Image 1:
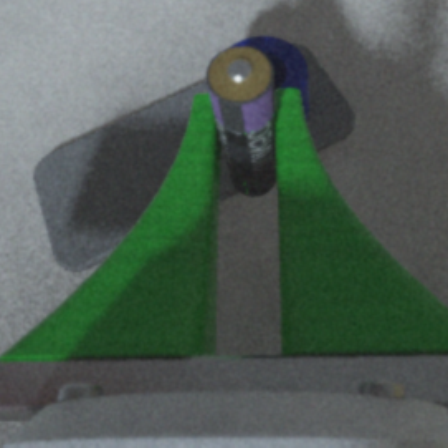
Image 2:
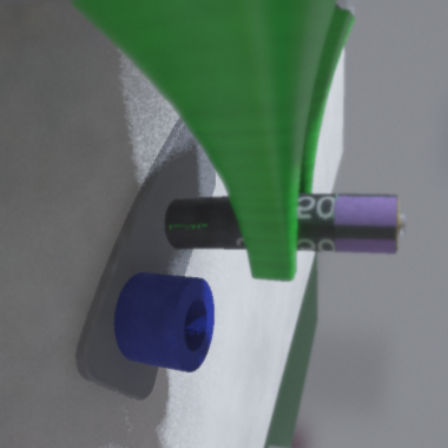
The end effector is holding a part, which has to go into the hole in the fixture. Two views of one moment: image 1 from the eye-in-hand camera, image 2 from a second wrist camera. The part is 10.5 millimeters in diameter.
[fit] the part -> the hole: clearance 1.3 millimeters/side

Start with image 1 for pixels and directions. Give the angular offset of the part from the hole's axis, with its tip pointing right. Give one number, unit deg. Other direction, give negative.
-2
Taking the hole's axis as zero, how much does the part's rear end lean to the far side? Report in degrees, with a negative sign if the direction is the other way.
-5
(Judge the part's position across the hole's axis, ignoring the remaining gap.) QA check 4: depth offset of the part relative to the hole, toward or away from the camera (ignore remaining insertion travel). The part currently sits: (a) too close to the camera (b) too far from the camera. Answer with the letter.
a
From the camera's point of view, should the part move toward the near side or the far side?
Toward the far side.
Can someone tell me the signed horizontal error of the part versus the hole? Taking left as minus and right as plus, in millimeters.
-5.5 mm
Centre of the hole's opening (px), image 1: [260, 73]
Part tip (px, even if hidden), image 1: [254, 174]
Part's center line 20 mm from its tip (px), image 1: [248, 136]
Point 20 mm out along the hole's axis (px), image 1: [252, 21]
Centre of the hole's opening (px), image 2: [196, 325]
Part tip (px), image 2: [177, 223]
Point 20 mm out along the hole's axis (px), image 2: [274, 335]
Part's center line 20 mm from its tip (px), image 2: [267, 222]
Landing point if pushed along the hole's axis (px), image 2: [174, 223]
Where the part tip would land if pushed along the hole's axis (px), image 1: [254, 175]
